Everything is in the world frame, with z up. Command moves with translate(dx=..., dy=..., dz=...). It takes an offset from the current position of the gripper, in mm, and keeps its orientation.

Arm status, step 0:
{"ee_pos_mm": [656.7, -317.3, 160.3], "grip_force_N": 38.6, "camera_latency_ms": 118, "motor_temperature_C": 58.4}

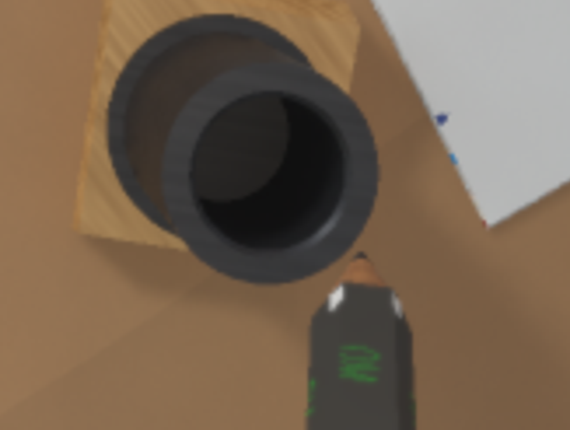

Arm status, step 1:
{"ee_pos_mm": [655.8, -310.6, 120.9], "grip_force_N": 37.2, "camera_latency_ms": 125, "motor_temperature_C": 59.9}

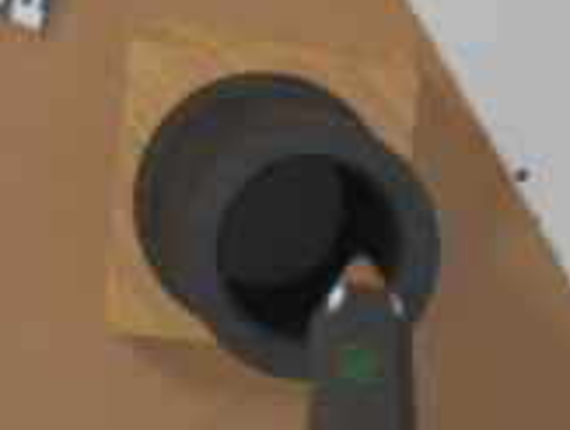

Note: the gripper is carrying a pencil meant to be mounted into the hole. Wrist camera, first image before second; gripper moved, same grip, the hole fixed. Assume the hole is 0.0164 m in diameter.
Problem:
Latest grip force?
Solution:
37.2 N
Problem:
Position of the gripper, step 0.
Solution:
[656.7, -317.3, 160.3]
